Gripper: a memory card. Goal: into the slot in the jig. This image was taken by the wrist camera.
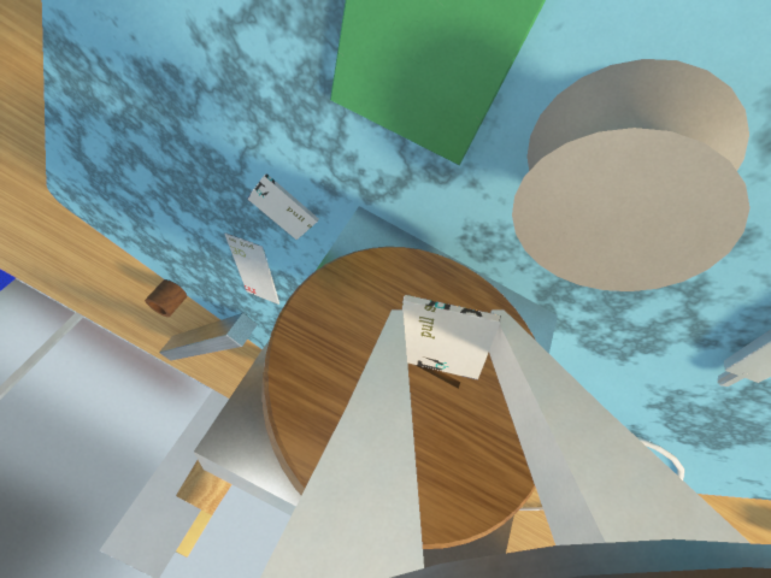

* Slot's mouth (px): (427, 368)
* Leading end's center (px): (438, 367)
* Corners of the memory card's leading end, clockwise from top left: (401, 355), (478, 373), (477, 380), (399, 361)
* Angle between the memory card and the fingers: 64 degrees
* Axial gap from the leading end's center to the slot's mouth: 12.6 mm
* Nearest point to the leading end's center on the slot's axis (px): (442, 355)
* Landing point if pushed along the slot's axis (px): (423, 379)
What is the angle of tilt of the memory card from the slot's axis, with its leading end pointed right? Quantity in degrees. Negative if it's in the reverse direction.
16
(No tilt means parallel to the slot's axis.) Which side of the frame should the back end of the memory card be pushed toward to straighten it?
Right
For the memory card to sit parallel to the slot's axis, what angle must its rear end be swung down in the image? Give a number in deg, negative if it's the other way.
7
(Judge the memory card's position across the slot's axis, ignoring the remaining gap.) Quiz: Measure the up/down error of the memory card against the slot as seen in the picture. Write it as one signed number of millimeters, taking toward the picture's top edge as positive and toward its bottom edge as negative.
-4.2 mm
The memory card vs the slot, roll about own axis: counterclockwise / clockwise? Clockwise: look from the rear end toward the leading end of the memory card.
Counterclockwise
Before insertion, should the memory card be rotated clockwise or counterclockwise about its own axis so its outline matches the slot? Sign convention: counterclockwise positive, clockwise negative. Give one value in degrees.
-8
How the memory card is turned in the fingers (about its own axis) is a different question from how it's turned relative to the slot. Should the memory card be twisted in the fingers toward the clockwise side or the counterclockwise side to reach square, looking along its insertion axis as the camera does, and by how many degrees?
the counterclockwise side, 15 degrees
